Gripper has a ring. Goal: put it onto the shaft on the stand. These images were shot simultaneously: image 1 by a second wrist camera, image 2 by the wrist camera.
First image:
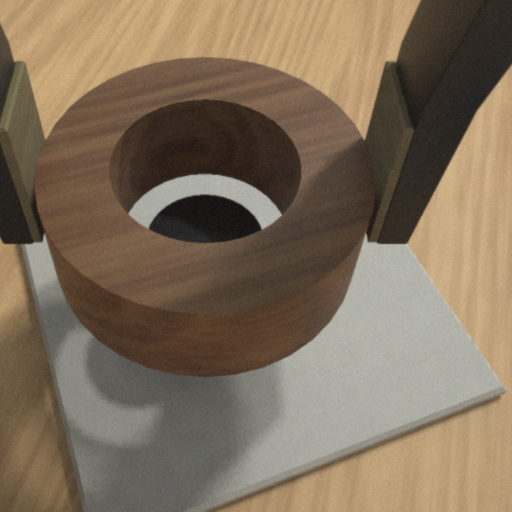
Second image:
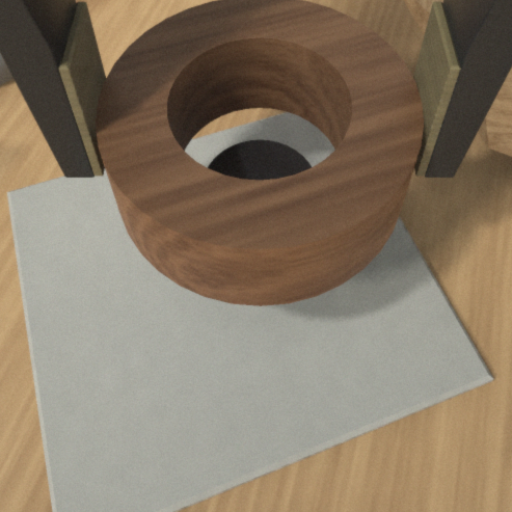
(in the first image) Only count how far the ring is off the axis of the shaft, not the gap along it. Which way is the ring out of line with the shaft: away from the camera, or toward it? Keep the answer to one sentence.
It is out of line toward the camera.

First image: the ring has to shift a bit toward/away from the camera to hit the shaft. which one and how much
away, 1.3 mm
